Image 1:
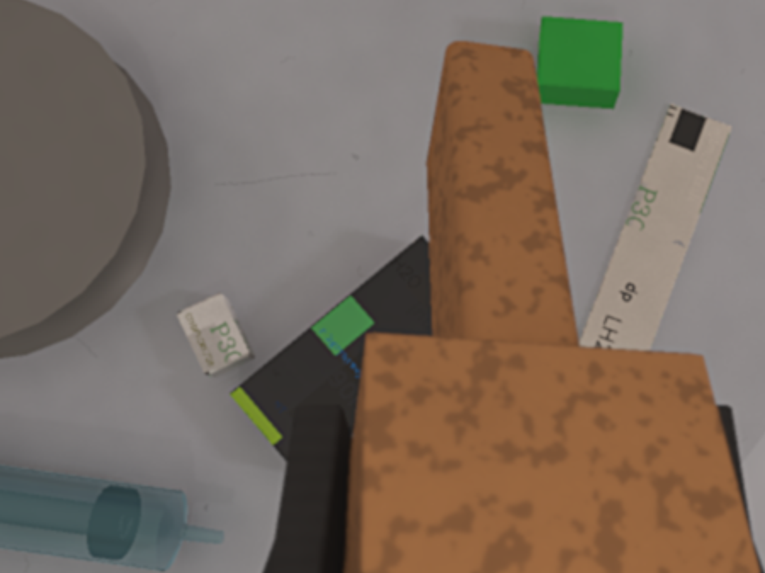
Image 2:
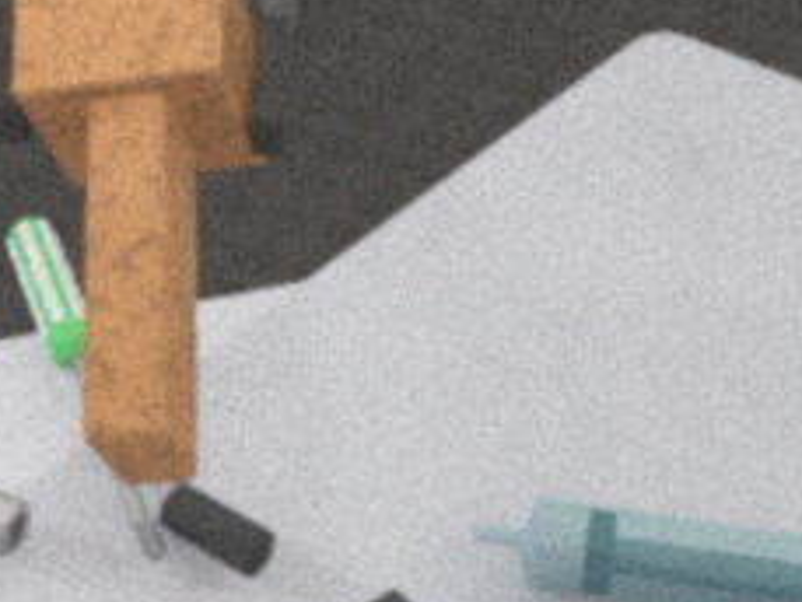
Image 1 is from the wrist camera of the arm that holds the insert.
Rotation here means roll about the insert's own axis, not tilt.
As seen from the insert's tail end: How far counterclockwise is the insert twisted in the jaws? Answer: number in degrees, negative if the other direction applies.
-12
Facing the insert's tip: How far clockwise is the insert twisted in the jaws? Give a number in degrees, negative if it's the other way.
-12
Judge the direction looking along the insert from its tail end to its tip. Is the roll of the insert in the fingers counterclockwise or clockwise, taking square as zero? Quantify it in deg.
12° clockwise
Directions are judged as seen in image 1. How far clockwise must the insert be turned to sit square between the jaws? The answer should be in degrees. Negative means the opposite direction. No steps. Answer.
-12
